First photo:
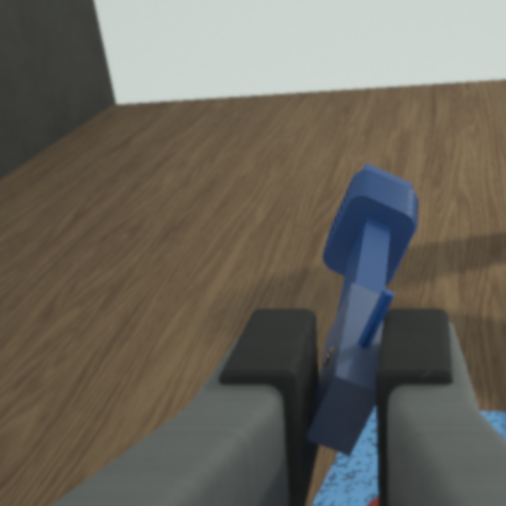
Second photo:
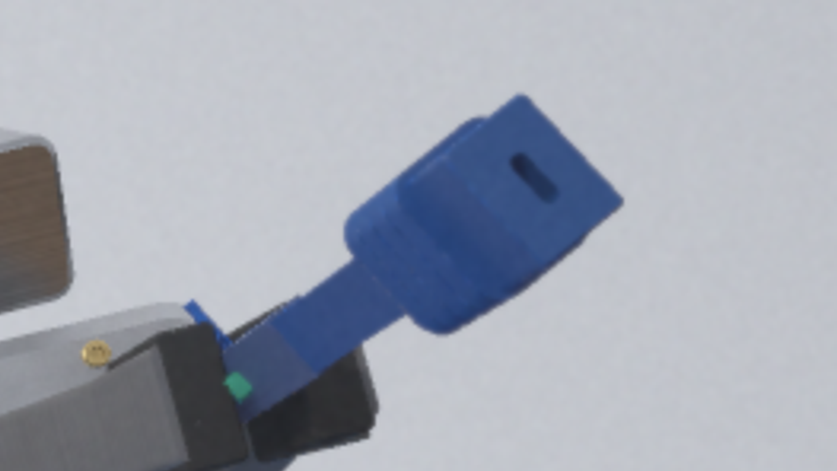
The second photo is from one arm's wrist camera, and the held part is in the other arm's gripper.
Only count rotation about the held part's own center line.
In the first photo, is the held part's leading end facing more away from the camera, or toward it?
away
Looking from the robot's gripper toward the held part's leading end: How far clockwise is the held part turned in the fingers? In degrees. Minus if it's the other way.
25
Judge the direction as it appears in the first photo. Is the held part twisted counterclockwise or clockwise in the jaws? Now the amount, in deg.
clockwise, 25 degrees
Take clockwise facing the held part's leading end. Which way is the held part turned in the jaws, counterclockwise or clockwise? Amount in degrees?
counterclockwise, 25 degrees
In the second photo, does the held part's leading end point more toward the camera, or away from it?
toward
